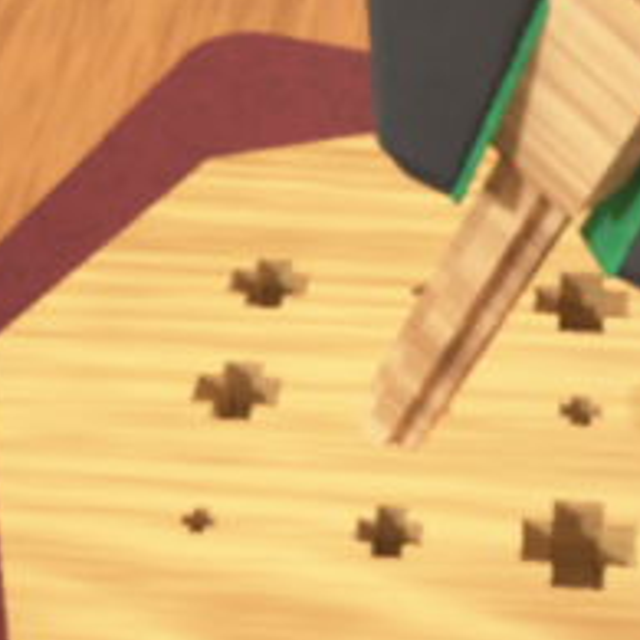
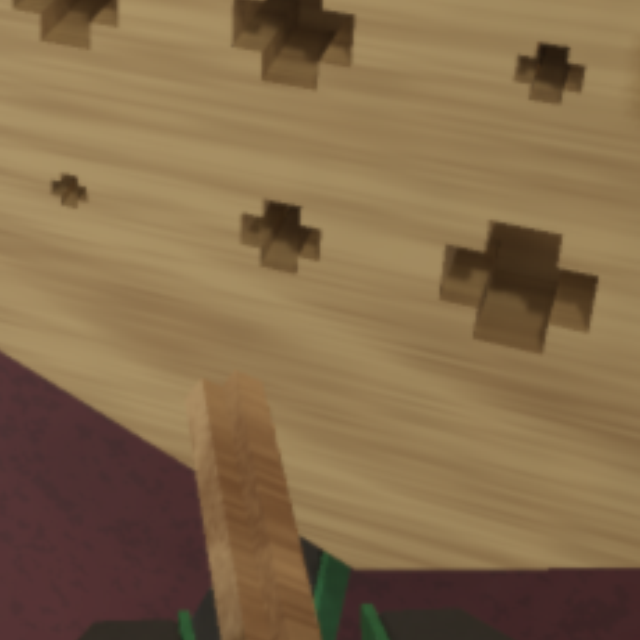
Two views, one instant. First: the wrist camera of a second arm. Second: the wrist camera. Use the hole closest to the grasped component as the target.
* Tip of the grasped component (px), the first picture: [390, 425]
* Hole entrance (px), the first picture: [388, 531]
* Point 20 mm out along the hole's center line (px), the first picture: [379, 409]
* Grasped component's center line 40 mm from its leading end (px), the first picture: [594, 94]
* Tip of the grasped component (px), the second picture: [227, 403]
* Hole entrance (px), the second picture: [280, 236]
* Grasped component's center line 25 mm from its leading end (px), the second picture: [268, 624]
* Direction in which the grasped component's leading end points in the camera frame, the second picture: [-0.02, -0.50, 0.87]
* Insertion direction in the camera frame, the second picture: [0.41, -0.46, 0.78]
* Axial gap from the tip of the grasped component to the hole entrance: 21.5 mm
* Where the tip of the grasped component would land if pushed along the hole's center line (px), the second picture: [295, 272]
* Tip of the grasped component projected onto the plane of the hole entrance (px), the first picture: [399, 557]
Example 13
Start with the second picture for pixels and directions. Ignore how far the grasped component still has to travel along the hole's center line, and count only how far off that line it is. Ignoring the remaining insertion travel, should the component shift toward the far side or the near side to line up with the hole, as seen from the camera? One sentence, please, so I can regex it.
It should shift toward the near side.
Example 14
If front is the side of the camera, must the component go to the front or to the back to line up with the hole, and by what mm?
To the front, 3.0 mm.
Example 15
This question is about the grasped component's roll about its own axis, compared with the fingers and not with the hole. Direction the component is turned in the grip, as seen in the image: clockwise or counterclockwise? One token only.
clockwise
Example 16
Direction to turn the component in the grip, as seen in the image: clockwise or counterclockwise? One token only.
counterclockwise
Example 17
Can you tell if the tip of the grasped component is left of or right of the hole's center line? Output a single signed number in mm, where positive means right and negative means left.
2.9
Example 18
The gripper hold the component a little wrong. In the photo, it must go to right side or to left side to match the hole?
Left side
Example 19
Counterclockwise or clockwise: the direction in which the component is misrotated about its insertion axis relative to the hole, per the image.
clockwise
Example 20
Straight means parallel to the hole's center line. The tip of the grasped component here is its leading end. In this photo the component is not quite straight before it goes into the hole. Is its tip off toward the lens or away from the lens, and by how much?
Away from the lens, 9°
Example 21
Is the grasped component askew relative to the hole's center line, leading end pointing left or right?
Left
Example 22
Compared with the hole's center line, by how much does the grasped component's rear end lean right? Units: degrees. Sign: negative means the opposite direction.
24
